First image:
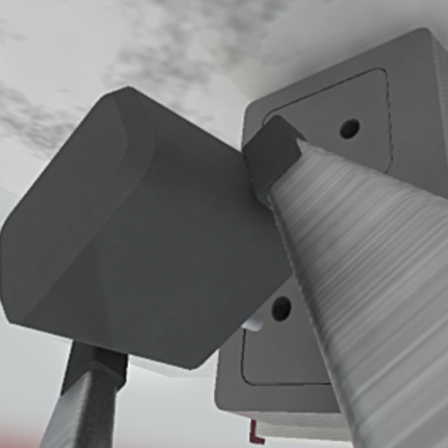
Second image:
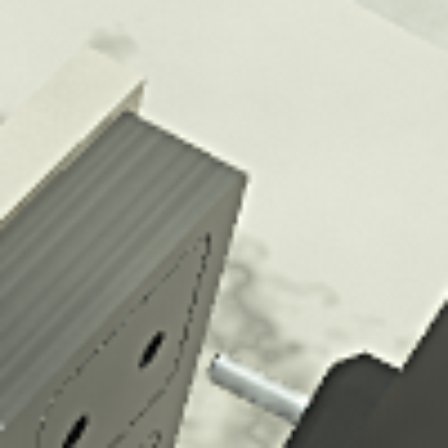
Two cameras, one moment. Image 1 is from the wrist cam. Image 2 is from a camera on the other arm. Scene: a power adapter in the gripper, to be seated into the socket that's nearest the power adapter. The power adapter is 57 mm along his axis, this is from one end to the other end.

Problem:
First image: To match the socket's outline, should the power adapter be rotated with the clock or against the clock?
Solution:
with
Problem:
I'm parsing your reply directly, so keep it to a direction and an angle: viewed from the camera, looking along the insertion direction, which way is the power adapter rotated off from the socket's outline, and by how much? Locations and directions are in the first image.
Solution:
counterclockwise 34.3°
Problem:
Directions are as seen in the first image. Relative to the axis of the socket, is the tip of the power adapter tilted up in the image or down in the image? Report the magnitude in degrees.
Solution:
Up, 2.5°
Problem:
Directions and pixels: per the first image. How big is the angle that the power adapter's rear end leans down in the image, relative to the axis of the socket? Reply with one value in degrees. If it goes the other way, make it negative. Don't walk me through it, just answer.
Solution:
+2.5
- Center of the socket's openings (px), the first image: (315, 304)
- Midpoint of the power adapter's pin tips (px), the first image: (286, 292)
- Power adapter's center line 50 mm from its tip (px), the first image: (93, 210)
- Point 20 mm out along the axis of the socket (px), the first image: (257, 275)
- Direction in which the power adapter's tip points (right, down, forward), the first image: [0.72, 0.43, 0.55]
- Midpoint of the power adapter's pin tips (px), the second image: (178, 426)
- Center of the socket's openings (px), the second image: (114, 391)
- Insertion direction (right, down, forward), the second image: [-0.78, -0.51, 0.37]
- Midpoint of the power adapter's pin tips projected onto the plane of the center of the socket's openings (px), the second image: (115, 389)
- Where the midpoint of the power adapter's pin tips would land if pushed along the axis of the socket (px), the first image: (314, 306)
